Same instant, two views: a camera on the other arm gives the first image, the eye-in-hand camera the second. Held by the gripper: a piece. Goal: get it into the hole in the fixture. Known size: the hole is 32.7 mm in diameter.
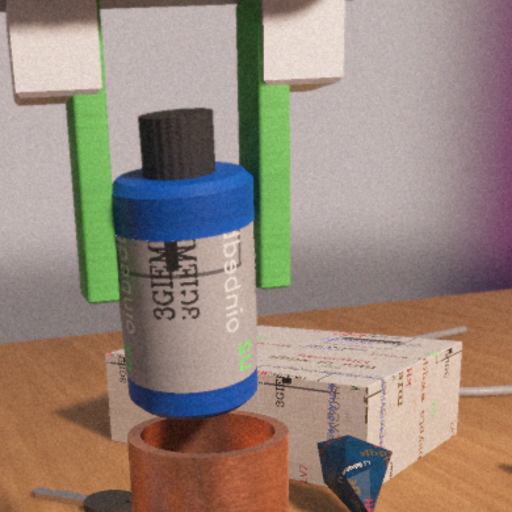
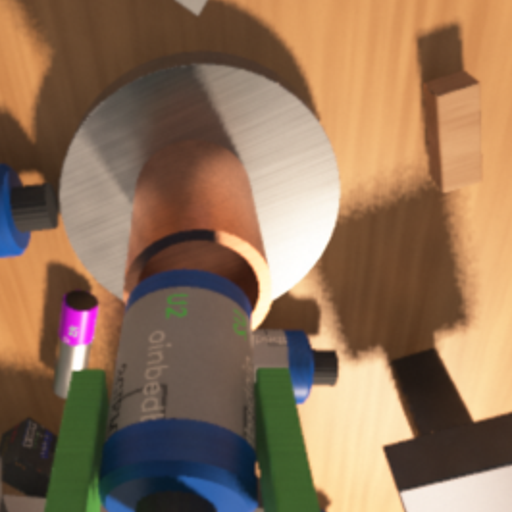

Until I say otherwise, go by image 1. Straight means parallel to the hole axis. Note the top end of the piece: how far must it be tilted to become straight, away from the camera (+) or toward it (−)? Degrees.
10.3°
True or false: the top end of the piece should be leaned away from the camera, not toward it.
True
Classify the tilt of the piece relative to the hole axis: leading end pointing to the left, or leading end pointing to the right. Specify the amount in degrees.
Right, 1.1°
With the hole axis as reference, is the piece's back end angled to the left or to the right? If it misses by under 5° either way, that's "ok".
ok
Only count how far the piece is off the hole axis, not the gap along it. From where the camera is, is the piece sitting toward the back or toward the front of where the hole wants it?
back
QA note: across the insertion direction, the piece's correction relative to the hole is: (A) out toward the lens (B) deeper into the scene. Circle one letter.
A
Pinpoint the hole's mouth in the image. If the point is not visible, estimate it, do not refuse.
(207, 431)
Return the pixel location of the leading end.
(193, 394)
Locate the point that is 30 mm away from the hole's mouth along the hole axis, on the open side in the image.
(202, 309)
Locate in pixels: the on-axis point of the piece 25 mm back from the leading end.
(186, 295)
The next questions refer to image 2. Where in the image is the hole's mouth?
(197, 294)
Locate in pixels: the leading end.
(188, 309)
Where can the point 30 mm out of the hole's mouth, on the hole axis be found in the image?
(201, 373)
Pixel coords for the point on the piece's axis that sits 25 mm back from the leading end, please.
(183, 392)
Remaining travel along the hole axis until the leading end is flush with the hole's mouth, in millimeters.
9 mm
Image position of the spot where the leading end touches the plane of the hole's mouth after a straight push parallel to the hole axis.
(187, 288)
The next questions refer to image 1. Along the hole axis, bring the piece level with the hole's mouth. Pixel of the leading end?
(194, 430)
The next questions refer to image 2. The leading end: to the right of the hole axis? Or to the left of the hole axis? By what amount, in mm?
Left, 3 mm
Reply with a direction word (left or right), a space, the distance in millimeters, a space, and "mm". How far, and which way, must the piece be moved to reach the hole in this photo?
right 3 mm
